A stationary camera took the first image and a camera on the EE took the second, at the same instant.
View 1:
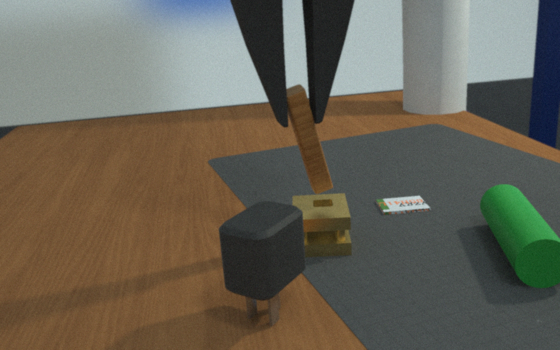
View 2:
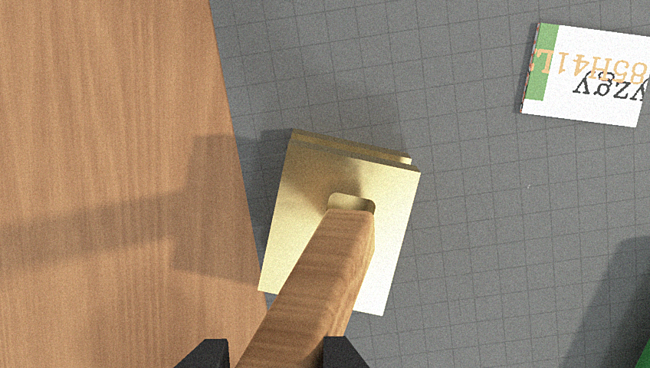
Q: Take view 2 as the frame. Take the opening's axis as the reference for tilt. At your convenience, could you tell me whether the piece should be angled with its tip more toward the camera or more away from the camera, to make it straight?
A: Away

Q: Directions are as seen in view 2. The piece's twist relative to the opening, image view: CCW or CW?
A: CCW

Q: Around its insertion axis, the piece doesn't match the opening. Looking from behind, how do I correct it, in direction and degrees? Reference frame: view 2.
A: Clockwise by 14°

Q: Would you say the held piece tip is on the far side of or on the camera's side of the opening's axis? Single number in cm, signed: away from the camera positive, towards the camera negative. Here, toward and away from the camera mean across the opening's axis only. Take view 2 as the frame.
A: -0.01

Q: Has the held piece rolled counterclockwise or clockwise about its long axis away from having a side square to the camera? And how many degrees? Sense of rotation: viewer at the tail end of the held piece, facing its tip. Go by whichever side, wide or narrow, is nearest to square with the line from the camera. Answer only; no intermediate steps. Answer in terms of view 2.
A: Counterclockwise, 24°

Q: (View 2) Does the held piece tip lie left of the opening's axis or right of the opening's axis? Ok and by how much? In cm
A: 0.00 cm

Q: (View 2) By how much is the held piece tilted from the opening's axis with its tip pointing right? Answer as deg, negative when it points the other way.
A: 16

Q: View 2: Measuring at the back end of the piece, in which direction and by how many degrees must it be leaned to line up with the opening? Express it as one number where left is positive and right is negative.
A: -16°

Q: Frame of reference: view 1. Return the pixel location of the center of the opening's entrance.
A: [322, 203]

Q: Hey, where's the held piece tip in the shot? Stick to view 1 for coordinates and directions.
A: [322, 186]

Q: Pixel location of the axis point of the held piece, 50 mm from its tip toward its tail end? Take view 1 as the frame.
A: [300, 113]

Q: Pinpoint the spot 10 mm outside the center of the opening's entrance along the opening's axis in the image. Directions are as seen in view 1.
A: [322, 187]

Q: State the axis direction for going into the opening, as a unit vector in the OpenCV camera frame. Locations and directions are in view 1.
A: [0.07, 0.95, 0.31]

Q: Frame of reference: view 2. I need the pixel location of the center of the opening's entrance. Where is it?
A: [348, 218]

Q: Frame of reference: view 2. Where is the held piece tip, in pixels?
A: [350, 232]

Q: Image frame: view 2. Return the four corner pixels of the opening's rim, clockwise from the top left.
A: [330, 191], [377, 201], [366, 245], [320, 235]

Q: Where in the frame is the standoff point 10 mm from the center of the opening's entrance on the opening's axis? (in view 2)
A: [350, 231]

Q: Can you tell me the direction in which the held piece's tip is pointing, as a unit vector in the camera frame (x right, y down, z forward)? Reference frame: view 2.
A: [0.26, -0.40, 0.88]

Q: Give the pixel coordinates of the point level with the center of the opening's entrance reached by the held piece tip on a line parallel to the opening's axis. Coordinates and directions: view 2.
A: [348, 218]

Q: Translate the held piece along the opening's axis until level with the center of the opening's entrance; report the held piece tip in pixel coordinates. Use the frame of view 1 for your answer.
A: [322, 203]
